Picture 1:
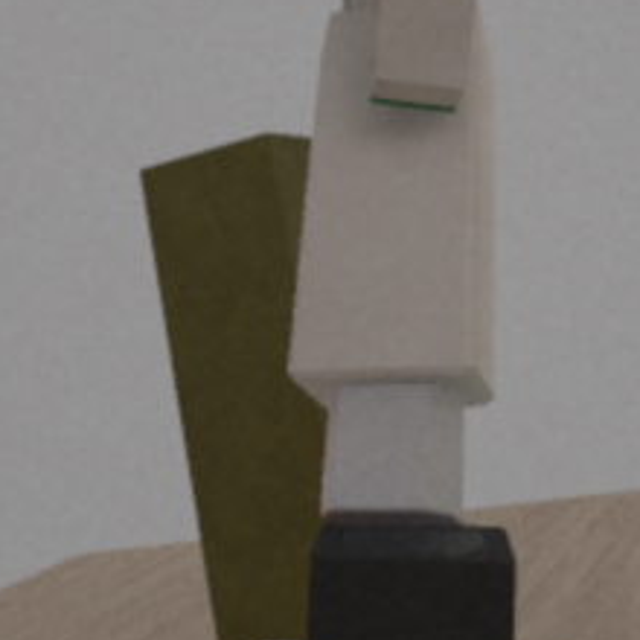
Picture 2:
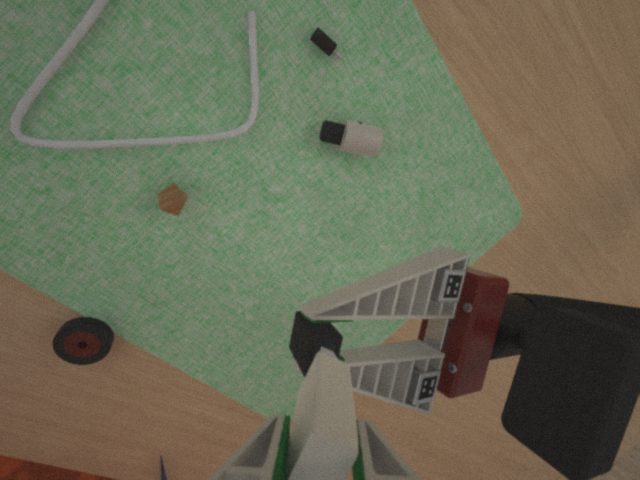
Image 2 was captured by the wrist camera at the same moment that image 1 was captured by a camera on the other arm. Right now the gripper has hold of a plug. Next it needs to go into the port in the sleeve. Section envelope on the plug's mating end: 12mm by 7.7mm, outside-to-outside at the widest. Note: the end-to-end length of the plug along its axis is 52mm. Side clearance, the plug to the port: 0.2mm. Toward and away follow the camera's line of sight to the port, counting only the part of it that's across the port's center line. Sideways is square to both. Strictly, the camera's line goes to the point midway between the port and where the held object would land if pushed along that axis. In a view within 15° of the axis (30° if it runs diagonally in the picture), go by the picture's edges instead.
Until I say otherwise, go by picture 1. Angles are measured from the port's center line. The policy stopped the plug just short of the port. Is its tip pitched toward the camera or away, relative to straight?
Its tip is pitched toward the camera.
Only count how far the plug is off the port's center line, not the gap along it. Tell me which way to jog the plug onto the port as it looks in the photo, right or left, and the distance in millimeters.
Right, 2.4 millimeters
